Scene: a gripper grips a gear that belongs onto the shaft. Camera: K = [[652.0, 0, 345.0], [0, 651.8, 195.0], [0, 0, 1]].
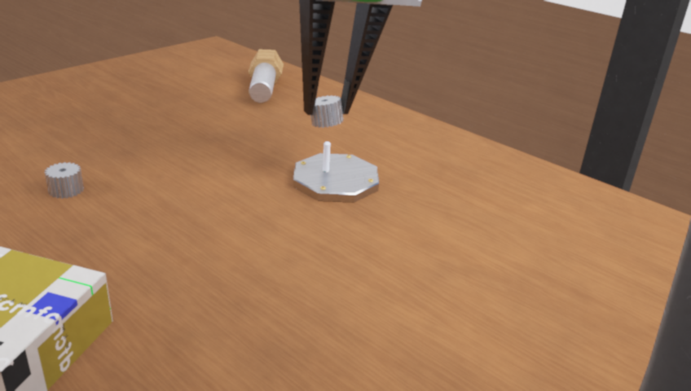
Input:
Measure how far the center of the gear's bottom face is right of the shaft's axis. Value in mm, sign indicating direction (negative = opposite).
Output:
0
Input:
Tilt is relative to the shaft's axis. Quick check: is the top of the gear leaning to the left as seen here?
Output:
Yes.
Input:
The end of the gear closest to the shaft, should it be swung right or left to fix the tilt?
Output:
It should be swung left.
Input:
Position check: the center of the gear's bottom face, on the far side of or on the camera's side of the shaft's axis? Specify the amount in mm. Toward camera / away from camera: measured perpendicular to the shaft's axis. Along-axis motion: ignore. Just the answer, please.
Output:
Far side, 1 mm
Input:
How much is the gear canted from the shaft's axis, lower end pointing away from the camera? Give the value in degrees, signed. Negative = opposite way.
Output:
-6
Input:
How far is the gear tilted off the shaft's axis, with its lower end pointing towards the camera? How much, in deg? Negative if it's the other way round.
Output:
6
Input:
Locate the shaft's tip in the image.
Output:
(327, 142)
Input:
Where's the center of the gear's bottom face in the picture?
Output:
(327, 122)
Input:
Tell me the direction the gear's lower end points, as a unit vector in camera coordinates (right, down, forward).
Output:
[0.13, 0.90, 0.41]
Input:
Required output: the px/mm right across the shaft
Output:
1.1
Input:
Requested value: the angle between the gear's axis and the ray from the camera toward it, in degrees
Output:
72 deg
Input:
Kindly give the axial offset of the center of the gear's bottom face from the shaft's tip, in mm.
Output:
19 mm
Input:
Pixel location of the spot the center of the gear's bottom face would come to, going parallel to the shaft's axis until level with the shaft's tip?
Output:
(326, 141)
